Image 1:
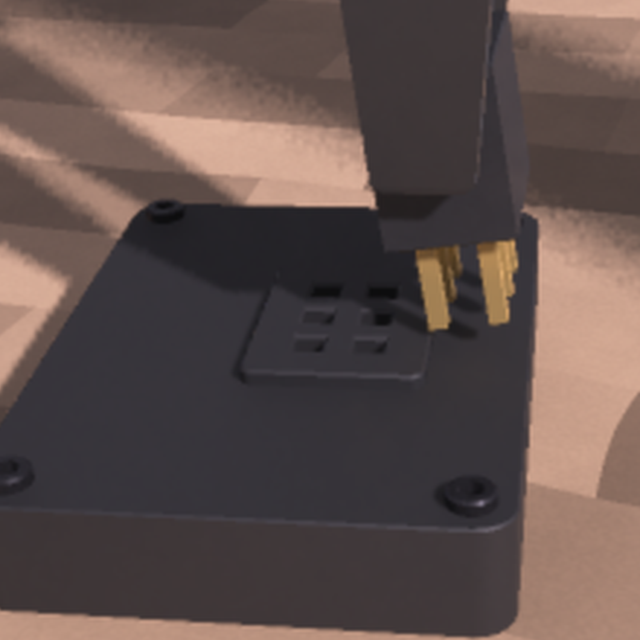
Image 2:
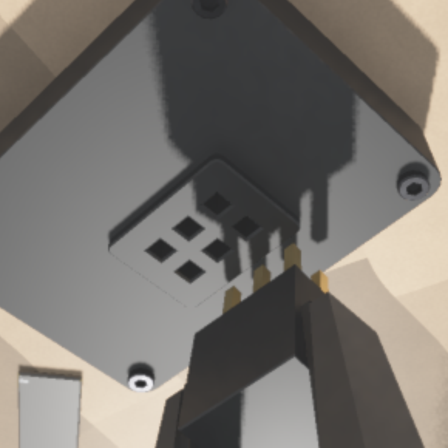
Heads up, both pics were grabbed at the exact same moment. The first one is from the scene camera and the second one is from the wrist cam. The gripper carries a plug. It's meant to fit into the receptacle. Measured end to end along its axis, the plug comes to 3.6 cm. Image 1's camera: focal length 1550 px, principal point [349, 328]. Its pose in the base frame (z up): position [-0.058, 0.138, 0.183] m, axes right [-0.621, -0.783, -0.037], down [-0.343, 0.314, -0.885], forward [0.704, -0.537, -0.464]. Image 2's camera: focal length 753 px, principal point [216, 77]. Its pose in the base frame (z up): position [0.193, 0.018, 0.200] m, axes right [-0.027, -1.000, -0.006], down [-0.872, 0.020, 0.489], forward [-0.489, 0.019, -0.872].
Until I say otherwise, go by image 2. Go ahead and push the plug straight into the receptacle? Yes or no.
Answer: No. Tilt the plug's tail end 5 deg right and 7 deg farther from the camera, pivoting on its leading end. Shift the plug 14.2 mm left and 10.5 mm closer to the camera. Then slide it straight in.
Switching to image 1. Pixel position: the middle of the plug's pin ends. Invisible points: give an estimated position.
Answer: [475, 296]
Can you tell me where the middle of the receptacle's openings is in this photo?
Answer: [346, 316]
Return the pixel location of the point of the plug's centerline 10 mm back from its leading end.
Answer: [464, 228]
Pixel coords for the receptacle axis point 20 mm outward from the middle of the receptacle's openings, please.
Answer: [340, 179]
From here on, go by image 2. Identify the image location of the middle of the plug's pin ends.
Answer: [275, 284]
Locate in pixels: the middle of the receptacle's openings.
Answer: [203, 239]
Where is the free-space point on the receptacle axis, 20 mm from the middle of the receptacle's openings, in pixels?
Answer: [200, 317]
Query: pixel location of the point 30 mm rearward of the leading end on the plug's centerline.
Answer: [271, 399]
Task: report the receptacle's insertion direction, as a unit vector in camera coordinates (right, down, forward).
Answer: [0.01, -0.49, 0.87]
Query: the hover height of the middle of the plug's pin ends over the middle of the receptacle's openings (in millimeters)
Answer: 2.0 mm
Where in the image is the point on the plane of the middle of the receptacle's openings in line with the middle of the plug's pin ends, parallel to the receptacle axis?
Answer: [275, 277]
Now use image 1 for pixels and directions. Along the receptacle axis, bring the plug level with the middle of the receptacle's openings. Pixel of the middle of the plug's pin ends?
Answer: [475, 309]
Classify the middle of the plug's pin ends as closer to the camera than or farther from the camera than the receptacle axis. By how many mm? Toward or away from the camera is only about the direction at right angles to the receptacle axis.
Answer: Farther, 1.3 mm
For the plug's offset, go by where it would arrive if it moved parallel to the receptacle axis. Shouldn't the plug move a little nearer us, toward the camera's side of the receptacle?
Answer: Yes
